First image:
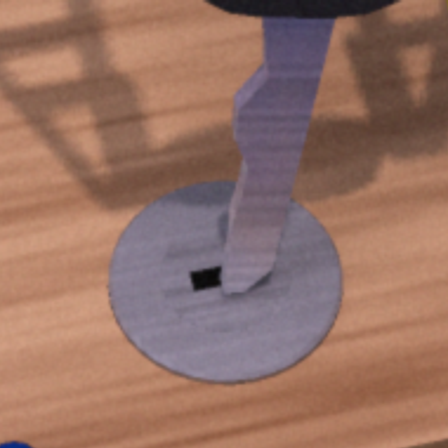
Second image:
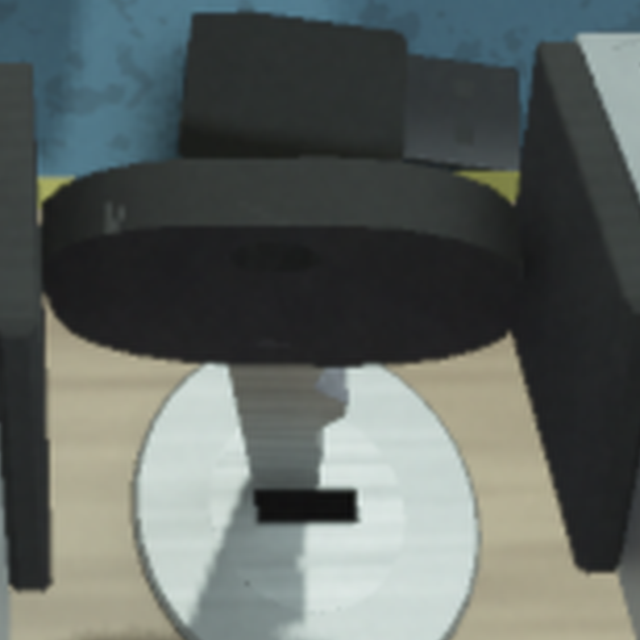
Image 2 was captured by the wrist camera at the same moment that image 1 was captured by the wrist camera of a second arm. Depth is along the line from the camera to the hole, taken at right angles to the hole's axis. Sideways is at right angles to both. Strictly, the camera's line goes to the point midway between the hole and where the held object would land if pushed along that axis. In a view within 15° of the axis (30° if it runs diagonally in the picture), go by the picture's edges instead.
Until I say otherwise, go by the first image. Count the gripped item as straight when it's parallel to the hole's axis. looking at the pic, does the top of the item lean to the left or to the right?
right
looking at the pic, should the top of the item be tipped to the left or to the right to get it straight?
left
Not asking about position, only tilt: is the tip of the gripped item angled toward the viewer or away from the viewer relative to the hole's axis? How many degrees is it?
8.4 deg toward
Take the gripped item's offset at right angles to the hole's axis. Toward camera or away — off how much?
1.6 mm toward the camera.
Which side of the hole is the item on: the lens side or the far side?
the lens side
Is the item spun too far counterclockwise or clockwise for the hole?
Clockwise
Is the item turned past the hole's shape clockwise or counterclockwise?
clockwise
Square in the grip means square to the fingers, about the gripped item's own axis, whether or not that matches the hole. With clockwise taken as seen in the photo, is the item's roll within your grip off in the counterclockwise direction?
No
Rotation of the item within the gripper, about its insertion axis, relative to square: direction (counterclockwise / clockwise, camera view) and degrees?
clockwise, 4.4°
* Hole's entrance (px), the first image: [225, 275]
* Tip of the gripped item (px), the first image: [231, 285]
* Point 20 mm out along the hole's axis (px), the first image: [230, 129]
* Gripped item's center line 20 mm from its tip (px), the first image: [270, 113]
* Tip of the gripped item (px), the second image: [302, 474]
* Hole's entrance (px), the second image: [306, 506]
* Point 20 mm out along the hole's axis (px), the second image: [352, 384]
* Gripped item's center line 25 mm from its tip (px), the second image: [289, 365]
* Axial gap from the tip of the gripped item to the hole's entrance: 0.8 mm
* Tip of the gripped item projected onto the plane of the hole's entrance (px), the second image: [300, 478]
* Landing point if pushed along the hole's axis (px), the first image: [231, 290]
